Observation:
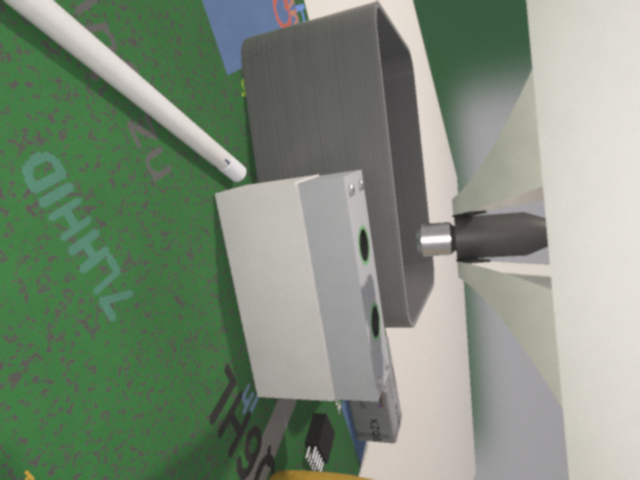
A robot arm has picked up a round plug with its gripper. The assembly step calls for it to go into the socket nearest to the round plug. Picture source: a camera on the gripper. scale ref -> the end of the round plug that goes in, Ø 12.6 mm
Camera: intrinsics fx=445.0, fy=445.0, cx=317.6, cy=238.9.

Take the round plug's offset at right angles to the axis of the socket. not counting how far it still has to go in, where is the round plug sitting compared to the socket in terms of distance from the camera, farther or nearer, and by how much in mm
farther, 4 mm

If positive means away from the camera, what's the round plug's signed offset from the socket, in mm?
+4 mm

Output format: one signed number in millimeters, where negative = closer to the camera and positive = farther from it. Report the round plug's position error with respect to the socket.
4

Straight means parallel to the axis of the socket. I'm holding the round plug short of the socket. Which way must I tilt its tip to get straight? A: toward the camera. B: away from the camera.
B

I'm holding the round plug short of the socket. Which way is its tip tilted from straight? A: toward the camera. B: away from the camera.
A
